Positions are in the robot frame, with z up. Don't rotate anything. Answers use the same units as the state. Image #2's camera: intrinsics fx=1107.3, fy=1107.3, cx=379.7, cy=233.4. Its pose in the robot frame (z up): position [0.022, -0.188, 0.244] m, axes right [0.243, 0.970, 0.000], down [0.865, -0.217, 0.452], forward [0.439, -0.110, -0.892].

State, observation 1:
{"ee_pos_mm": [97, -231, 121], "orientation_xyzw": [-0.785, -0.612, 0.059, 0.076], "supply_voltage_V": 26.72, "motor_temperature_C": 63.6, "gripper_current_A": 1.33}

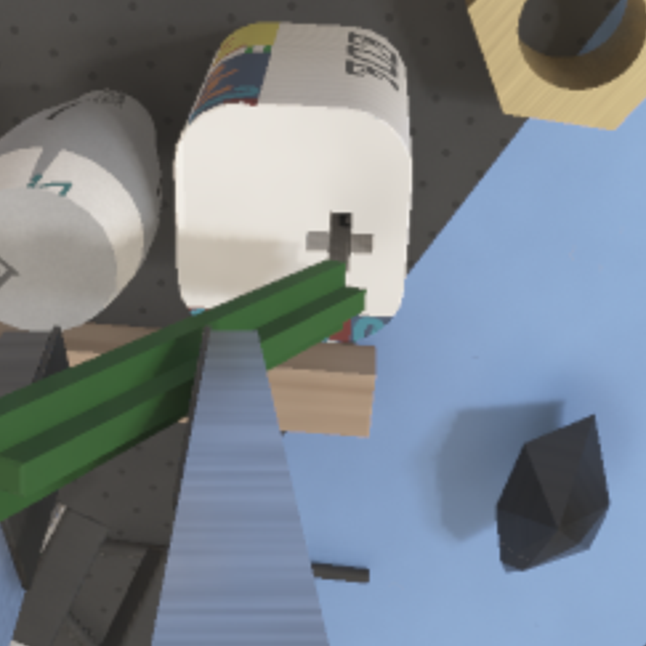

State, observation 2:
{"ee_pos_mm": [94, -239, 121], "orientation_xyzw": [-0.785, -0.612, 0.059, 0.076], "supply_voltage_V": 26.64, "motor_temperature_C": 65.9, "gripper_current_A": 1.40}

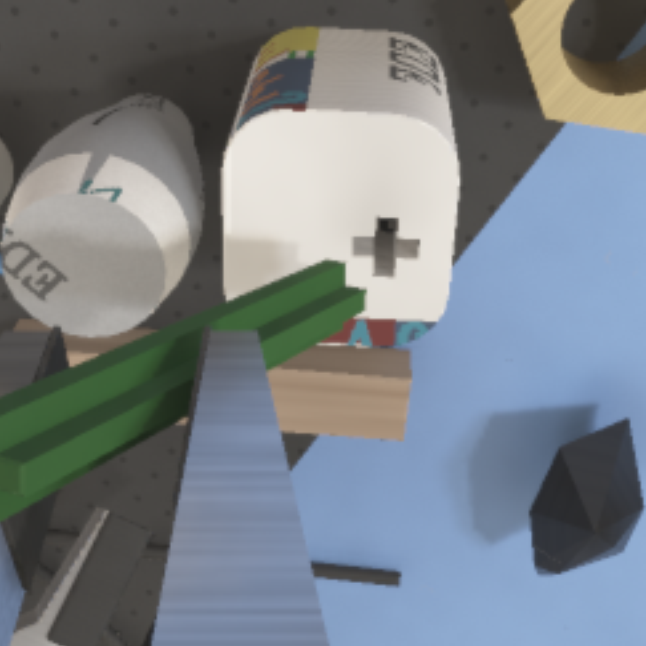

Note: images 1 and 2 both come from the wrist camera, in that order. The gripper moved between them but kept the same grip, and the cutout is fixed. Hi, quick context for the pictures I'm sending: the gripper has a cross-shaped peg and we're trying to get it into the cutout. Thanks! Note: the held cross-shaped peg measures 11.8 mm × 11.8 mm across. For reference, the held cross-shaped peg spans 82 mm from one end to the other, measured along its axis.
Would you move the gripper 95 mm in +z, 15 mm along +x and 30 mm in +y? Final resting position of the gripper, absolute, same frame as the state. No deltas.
[109, -209, 216]
